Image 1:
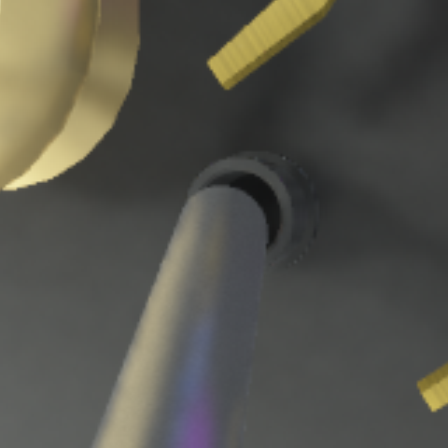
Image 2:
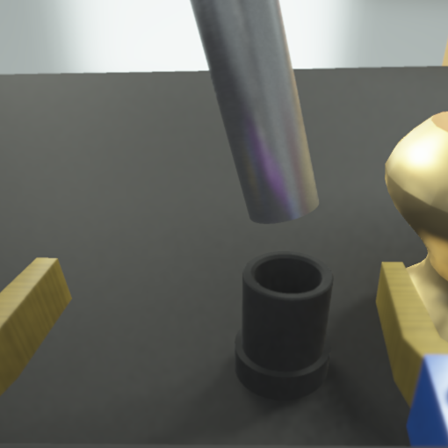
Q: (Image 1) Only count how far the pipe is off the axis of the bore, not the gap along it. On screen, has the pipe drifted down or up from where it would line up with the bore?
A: Down

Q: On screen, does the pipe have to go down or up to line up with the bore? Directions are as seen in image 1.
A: Up

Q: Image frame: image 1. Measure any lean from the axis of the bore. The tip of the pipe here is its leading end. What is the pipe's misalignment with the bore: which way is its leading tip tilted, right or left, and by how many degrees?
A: Left, 6.3 degrees

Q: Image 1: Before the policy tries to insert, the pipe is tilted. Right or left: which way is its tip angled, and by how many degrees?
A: Left, 6.3 degrees

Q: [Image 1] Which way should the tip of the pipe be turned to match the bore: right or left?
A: Right

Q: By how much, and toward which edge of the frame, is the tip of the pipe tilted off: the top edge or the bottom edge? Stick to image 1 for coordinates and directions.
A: 15.1° toward the top edge
